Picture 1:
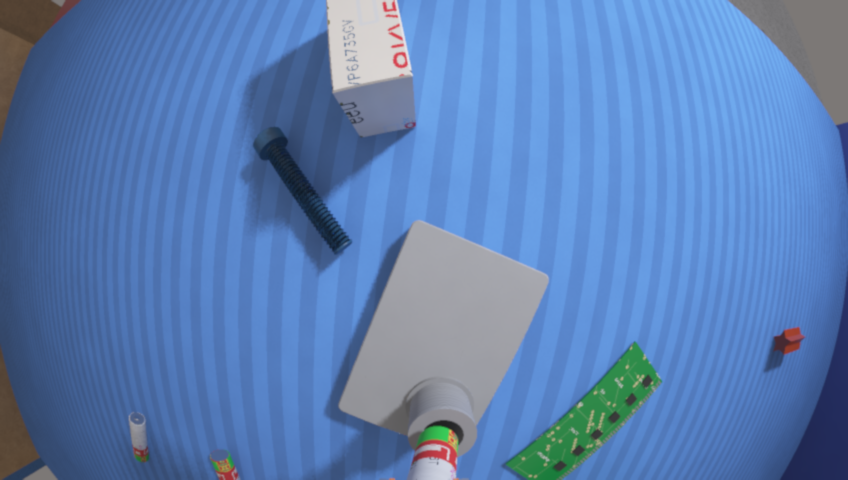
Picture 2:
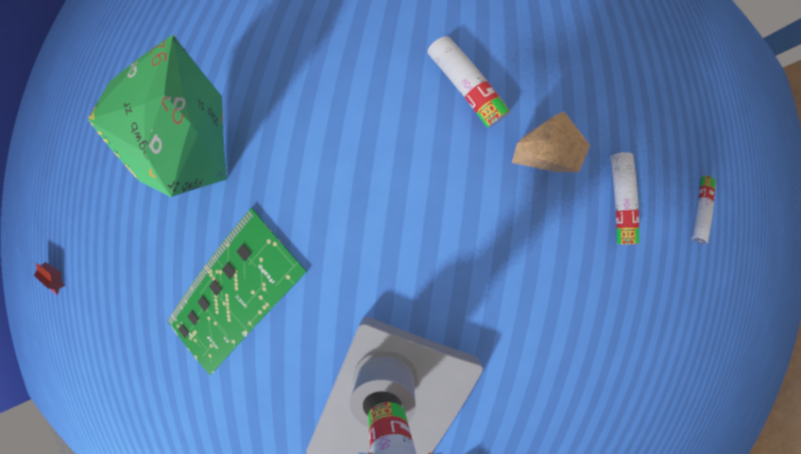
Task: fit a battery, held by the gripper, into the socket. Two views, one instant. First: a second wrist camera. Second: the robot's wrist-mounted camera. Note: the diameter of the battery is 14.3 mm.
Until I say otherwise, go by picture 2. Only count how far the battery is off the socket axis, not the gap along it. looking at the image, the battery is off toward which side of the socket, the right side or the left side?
the right side
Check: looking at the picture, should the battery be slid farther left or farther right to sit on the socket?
Farther left
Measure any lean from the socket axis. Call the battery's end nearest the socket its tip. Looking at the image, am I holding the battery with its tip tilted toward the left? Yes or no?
Yes
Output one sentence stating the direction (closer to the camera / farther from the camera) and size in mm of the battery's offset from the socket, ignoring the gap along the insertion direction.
The battery is 0.9 mm farther from the camera.
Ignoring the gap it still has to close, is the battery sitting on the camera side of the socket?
No
